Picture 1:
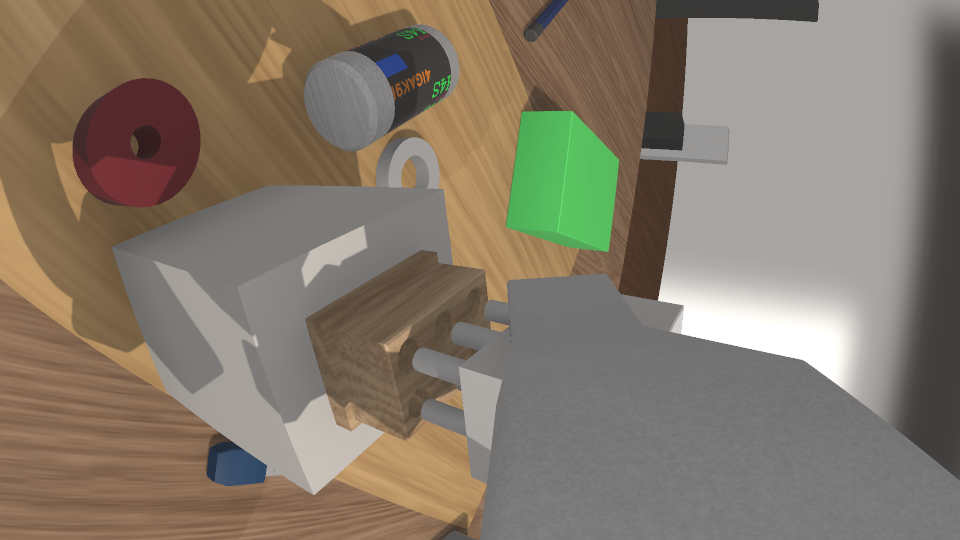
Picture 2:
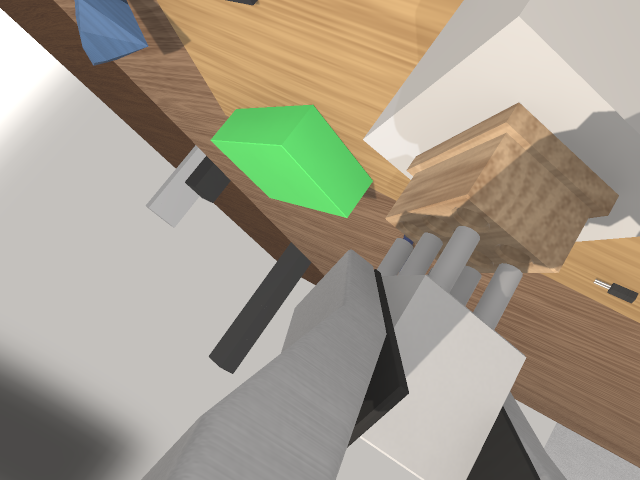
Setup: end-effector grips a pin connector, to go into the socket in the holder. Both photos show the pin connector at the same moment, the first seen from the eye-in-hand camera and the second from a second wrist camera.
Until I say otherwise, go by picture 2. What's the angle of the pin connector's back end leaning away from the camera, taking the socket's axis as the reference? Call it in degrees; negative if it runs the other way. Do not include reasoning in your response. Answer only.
-3

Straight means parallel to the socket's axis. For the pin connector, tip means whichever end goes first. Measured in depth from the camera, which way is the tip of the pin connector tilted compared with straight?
Away from the camera

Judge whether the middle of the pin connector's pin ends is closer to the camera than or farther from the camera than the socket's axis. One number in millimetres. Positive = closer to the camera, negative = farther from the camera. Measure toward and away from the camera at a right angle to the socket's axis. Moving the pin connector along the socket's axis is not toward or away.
0.9

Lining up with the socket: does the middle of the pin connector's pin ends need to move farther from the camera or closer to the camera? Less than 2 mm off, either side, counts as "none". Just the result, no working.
none

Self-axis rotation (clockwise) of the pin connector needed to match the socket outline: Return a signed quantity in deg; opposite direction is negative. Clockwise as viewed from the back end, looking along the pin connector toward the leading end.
-2

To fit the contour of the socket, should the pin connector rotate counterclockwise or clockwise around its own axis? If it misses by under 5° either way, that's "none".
none
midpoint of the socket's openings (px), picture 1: [449, 351]
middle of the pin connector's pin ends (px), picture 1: [460, 357]
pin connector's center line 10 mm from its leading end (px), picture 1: [500, 369]
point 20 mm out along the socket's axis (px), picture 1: [531, 371]
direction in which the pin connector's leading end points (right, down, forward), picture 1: [-0.82, -0.15, 0.56]
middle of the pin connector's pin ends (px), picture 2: [452, 255]
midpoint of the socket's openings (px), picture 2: [457, 242]
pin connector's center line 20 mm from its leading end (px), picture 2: [407, 332]
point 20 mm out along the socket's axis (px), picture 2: [411, 316]
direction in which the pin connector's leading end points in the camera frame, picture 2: [0.55, -0.79, 0.27]
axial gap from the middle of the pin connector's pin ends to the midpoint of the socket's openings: 3.7 mm
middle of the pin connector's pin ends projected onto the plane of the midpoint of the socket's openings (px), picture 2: [460, 242]
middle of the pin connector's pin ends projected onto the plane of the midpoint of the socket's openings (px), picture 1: [446, 353]

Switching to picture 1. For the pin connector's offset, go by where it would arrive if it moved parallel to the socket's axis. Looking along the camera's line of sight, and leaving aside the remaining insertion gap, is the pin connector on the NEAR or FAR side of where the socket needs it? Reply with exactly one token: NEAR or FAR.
NEAR

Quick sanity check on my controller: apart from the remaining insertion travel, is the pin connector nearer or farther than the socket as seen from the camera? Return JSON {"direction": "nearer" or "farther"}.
{"direction": "nearer"}
